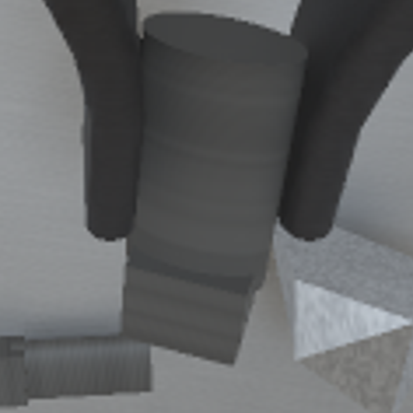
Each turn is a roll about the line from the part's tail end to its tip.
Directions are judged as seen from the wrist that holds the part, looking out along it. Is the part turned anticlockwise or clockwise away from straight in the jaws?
Clockwise

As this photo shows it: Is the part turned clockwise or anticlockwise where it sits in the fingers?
Clockwise
